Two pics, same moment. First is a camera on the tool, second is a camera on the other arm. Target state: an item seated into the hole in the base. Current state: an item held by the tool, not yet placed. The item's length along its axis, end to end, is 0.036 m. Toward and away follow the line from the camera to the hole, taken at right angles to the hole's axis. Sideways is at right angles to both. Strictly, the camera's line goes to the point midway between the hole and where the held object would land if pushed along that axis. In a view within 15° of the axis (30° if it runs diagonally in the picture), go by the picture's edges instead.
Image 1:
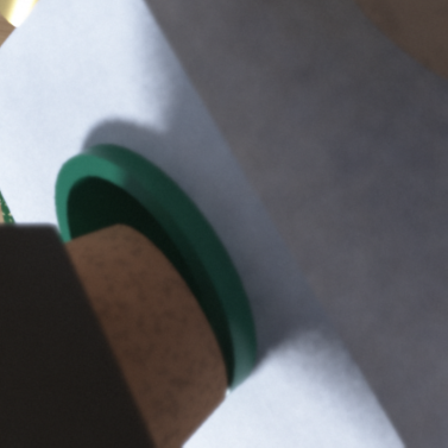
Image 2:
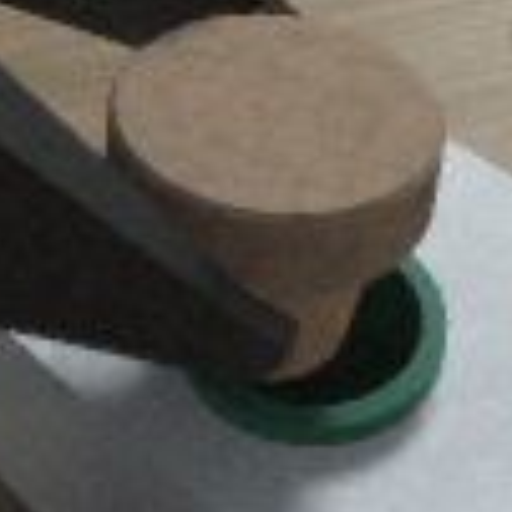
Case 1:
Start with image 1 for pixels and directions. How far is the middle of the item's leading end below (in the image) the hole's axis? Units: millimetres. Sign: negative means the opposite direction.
6.0
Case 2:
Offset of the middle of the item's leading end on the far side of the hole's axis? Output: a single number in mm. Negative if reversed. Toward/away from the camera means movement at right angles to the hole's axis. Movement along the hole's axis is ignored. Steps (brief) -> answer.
Image 1: leading end at (159,311), hole at (131,275)
Image 2: leading end at (256,311), hole at (310,314)
Let g be the gap along the axis, d the offset away from image 1's camera, and s the offset downward in image 1
s ≈ 6.0 mm
In image 1 it looks -0.7 mm out along the axis: 0.9 g + 0.44 d - 0.01 s = -0.7
In image 2 it looks -7.5 mm across the axis (right is positive): 0.5 d - 0.87 s = -7.5
Solving: g = 1.5 mm, d = -4.6 mm
So: -4.6
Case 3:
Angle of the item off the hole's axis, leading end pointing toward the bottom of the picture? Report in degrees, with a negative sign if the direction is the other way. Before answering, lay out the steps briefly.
Leading end at (159,311)
10 mm back along its center line: (99,350)
If it were straight, that would be at (103,352)
The difference has a component of 3.7 px toward the top of the picture
At about 8.58 px/mm, that's 3.7 / 8.58 = 0.4 mm
Its rear end leans asin(0.4 / 10) = 2° that way, so its leading end points toward the bottom of the picture
So: 2
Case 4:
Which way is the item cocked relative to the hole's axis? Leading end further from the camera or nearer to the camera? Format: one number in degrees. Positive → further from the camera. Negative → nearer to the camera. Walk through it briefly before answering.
Leading end at (159,311)
10 mm back along its center line: (99,350)
If it were straight, that would be at (103,352)
The difference has a component of 2.9 px further from the camera
At about 2.79 px/mm, that's 2.9 / 2.79 = 1.0 mm
Its rear end leans asin(1.0 / 10) = 6° that way, so its leading end points nearer to the camera
So: -6
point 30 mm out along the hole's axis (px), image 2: (310,156)
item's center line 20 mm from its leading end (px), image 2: (267,202)
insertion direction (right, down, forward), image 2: [0.04, 0.82, 0.58]
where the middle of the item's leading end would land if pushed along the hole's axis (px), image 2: (256,319)
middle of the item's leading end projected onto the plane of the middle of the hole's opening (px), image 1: (168,306)
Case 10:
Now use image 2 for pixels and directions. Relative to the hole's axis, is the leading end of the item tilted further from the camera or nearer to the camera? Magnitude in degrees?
4 degrees nearer
